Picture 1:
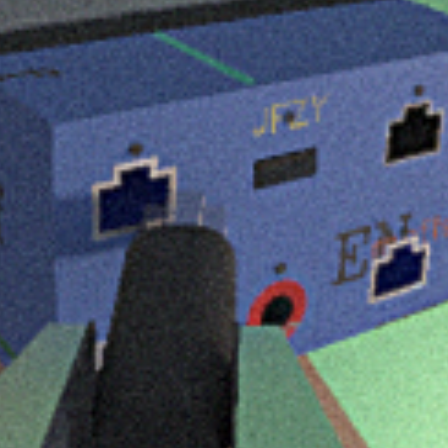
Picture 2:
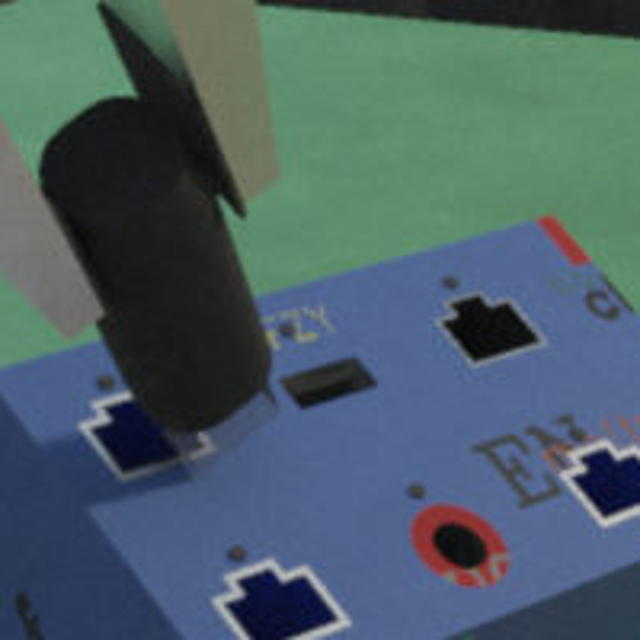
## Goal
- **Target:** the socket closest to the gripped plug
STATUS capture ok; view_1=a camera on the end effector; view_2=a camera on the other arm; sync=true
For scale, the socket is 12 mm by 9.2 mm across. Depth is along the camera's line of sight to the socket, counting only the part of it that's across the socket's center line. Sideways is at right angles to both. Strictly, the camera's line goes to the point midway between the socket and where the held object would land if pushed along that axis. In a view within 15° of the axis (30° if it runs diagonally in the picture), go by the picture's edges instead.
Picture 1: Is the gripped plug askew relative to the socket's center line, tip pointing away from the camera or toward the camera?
away
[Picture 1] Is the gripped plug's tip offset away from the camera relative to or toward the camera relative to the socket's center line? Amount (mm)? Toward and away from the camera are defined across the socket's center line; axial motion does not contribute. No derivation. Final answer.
away, 7 mm
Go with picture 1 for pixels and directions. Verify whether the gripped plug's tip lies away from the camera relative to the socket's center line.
yes
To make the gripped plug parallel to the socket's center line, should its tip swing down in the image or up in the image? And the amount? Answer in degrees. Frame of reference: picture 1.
down, 22.2°
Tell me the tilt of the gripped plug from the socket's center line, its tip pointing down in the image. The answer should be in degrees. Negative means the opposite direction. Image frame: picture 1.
-22.2
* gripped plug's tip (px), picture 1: [187, 224]
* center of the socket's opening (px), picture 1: [134, 203]
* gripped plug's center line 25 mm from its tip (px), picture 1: [176, 307]
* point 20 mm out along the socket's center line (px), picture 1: [209, 259]
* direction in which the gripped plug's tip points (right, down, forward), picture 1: [0.00, -0.30, 0.95]
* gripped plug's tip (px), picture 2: [223, 425]
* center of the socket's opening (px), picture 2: [148, 438]
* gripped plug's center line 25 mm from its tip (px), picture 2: [179, 322]
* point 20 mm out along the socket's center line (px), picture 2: [204, 312]
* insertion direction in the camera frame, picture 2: [-0.36, 0.55, 0.75]
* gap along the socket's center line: 3 mm
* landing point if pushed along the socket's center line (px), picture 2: [213, 446]
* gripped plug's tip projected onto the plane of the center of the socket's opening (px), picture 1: [175, 215]
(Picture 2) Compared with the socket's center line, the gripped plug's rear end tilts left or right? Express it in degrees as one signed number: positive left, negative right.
+20.5
